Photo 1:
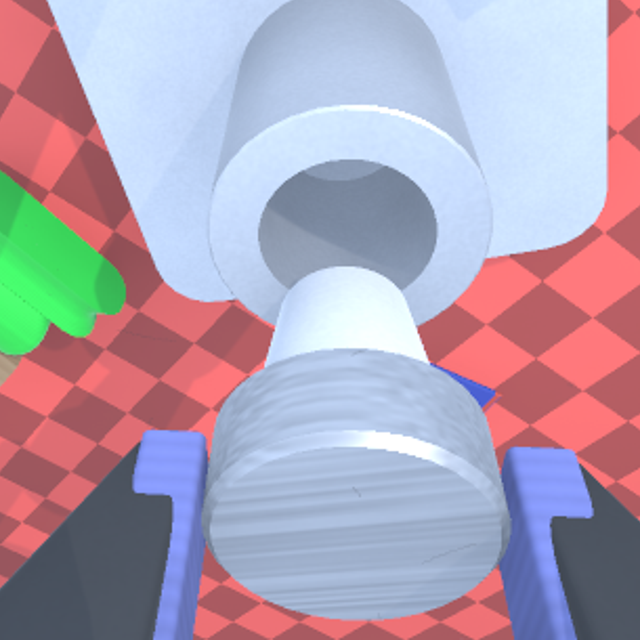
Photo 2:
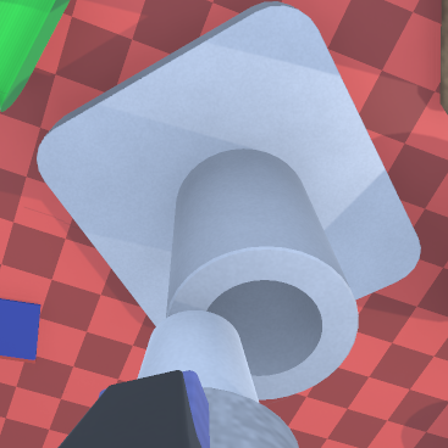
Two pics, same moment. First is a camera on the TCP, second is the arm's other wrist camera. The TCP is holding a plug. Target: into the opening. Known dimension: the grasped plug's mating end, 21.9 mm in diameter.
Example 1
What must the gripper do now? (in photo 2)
Shift the plug 13 mm to the right and 3 mm toward the viewer. Then guide it straight in.
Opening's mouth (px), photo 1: (346, 237)
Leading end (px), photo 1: (343, 317)
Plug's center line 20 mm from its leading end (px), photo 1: (347, 428)
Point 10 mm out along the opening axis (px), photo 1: (348, 285)
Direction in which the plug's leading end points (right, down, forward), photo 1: [0.09, -0.59, 0.80]
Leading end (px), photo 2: (195, 347)
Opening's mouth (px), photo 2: (261, 330)
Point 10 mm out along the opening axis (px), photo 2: (269, 372)
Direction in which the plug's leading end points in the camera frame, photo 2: [0.00, -0.37, 0.93]
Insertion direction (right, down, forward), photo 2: [0.00, -0.37, 0.93]
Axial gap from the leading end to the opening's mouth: 0 mm
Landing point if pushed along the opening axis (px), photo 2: (195, 346)
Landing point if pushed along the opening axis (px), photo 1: (343, 316)
